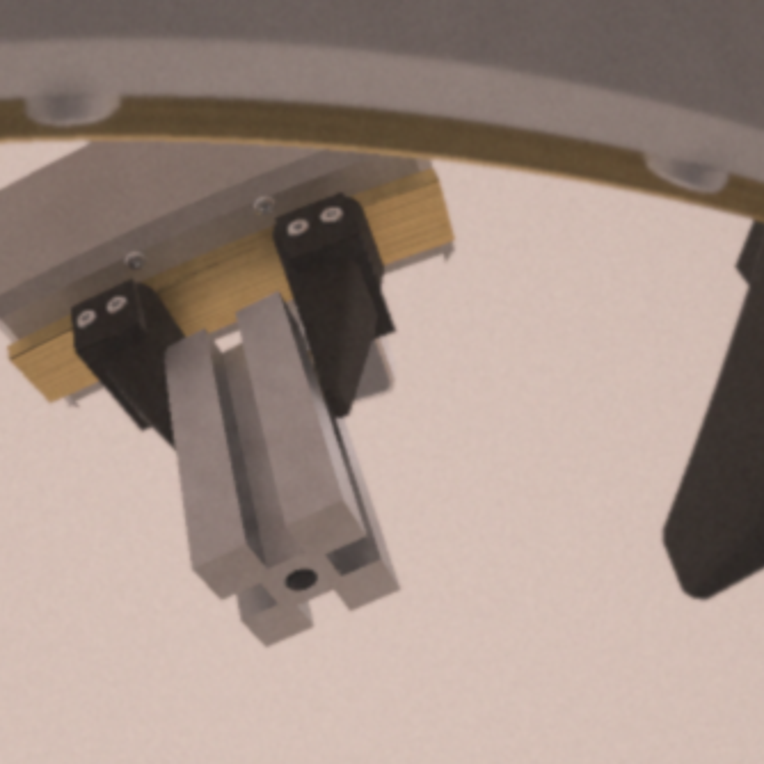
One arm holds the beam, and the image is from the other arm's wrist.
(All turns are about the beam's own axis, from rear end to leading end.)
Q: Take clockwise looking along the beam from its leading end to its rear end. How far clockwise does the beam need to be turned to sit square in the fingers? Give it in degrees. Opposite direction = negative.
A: 5
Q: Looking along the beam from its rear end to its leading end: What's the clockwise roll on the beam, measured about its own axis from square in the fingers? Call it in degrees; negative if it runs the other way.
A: 5
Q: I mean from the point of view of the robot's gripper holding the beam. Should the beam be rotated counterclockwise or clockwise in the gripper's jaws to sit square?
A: Counterclockwise
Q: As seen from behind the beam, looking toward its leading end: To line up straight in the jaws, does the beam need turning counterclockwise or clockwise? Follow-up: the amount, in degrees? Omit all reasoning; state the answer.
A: Counterclockwise, 5 degrees
